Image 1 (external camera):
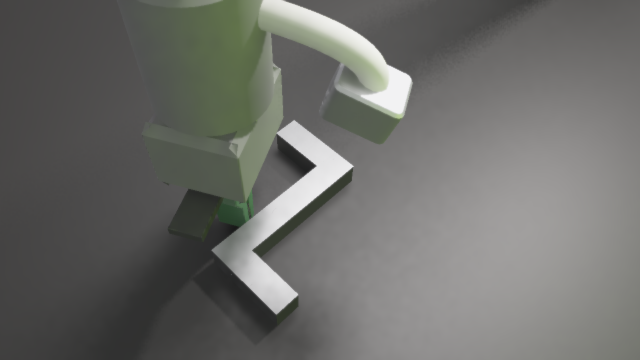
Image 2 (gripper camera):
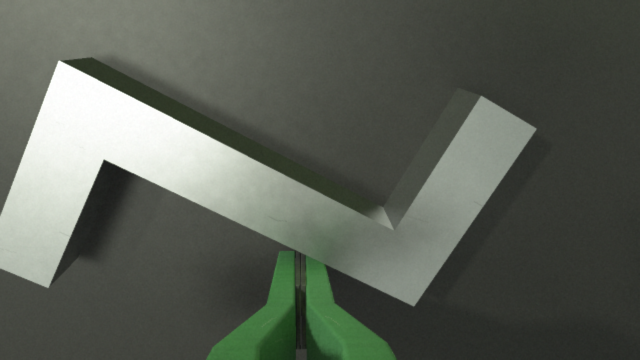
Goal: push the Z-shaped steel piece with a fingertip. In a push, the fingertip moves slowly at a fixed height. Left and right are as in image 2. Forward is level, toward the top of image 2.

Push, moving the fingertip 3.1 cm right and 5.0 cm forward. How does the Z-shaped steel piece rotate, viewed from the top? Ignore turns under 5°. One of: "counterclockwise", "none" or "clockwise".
counterclockwise

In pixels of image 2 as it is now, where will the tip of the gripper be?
(408, 122)
